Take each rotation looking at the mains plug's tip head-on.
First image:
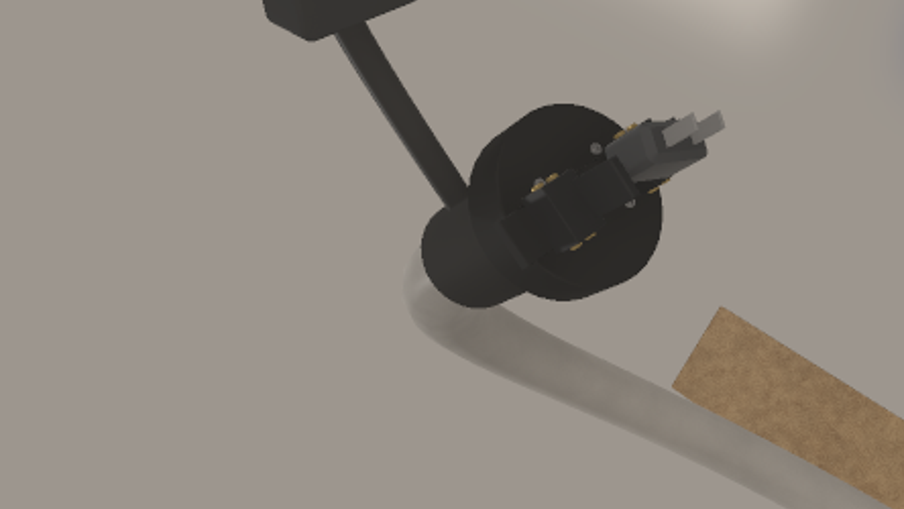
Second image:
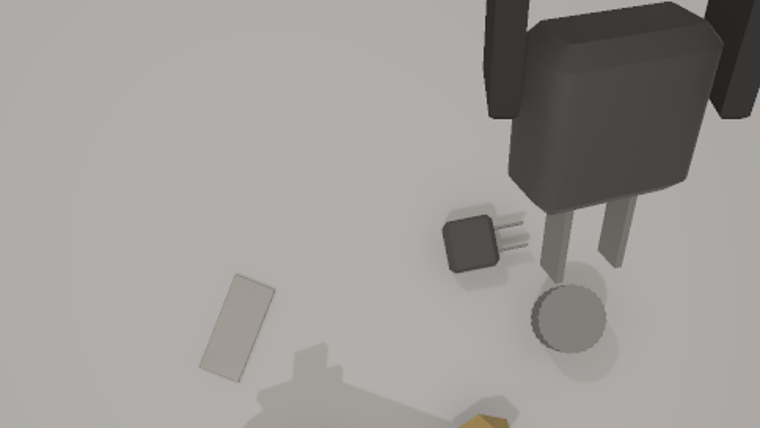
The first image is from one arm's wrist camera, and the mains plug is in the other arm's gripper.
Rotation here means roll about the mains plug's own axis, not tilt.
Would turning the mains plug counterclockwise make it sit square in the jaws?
Yes
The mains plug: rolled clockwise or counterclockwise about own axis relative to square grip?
Clockwise
